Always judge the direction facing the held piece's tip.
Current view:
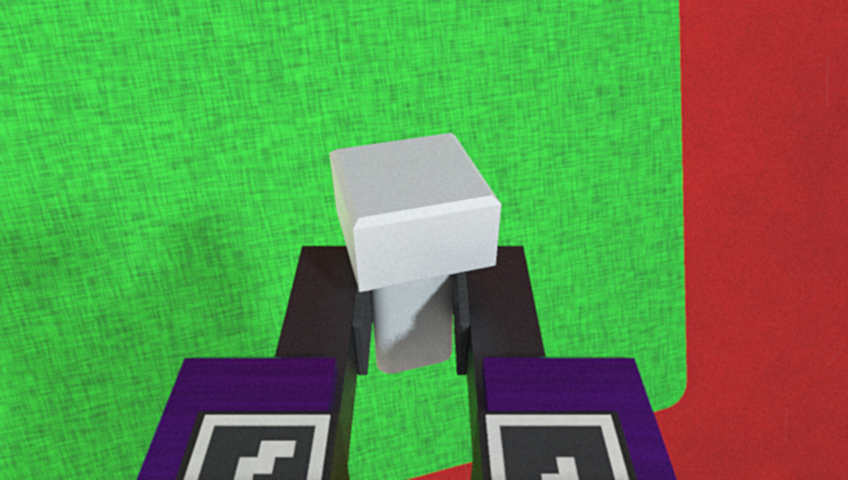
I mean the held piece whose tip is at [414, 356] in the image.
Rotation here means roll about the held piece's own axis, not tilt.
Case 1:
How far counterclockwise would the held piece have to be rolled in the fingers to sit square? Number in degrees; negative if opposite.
16
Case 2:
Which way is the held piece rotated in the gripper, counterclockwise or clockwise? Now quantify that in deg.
16 deg clockwise
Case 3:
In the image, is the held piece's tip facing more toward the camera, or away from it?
Away
